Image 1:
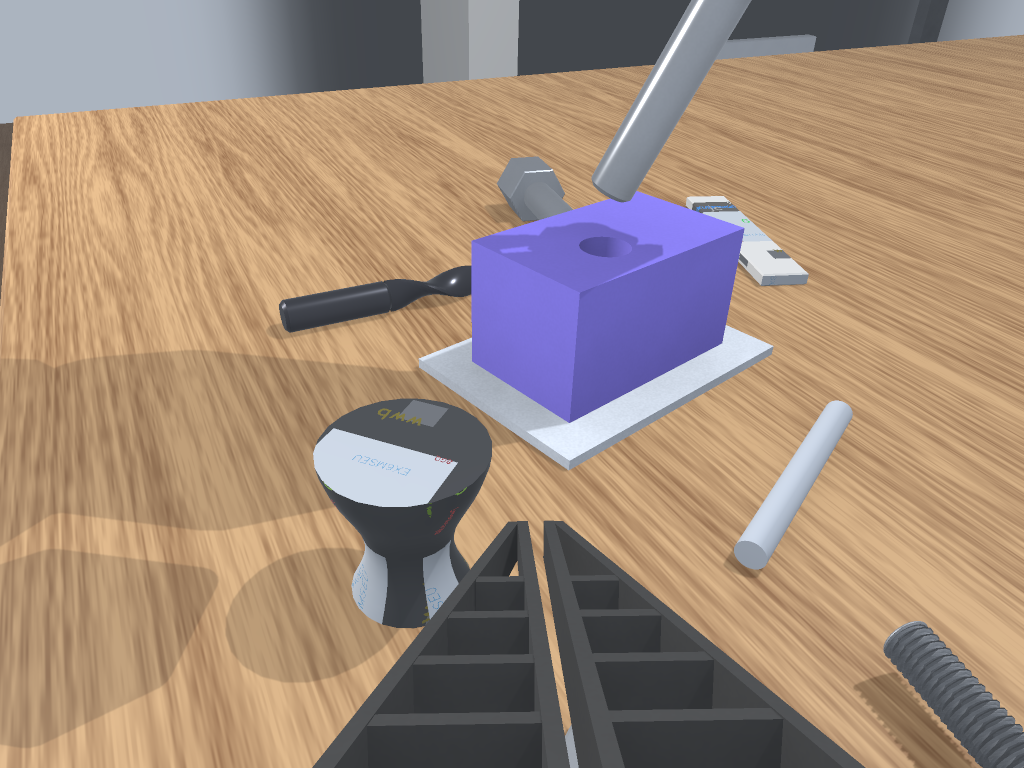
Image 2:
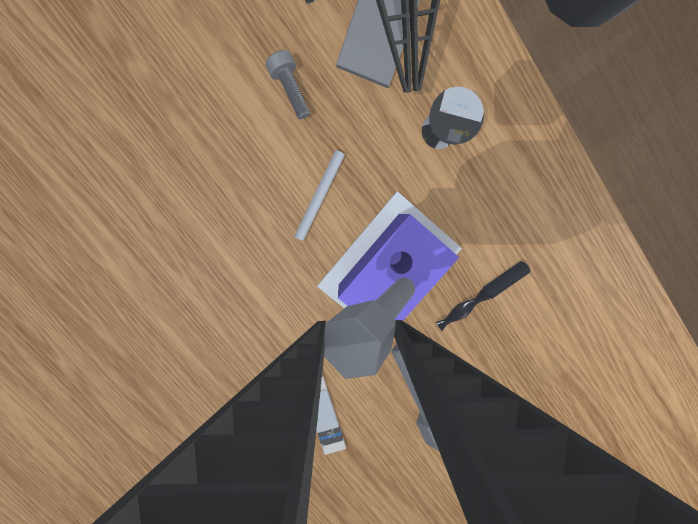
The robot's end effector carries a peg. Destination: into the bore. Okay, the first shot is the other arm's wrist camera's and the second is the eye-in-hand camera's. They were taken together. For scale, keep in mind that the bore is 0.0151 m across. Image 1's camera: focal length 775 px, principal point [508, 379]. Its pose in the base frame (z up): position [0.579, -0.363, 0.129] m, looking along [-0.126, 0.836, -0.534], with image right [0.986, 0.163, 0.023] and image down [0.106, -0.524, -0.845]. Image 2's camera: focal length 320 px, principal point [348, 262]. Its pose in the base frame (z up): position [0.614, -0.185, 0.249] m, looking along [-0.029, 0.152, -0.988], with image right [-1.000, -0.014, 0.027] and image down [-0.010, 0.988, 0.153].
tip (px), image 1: [608, 192]
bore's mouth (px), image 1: [605, 246]
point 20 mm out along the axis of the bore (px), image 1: [612, 177]
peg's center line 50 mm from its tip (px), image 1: [705, 26]
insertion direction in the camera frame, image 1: [-0.02, 0.85, 0.53]
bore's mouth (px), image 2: [401, 262]
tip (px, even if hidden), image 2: [405, 287]
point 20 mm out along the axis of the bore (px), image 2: [407, 268]
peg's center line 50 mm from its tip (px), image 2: [380, 315]
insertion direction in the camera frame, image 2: [-0.03, -0.15, 0.99]
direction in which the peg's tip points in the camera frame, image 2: [0.40, -0.20, 0.90]
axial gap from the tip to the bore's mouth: 0.0113 m
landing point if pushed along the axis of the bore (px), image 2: [401, 283]
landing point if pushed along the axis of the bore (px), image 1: [605, 228]

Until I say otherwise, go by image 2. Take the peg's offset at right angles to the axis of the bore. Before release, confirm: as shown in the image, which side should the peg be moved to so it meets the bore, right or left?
Left

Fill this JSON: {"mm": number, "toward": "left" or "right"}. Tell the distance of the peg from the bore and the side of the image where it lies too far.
{"mm": 0.7, "toward": "right"}

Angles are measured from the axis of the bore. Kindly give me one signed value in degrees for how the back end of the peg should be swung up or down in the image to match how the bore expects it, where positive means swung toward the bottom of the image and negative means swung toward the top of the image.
-3°

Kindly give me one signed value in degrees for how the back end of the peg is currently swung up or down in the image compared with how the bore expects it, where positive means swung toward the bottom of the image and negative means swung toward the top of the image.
+3°

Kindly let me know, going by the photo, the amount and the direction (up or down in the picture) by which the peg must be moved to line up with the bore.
Up, 13.9 mm

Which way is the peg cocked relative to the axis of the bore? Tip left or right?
right

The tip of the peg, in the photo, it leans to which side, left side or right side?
right

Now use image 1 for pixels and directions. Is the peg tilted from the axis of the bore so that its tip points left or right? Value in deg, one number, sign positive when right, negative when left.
-25

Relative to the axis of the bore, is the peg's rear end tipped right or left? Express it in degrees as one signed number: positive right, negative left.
+25
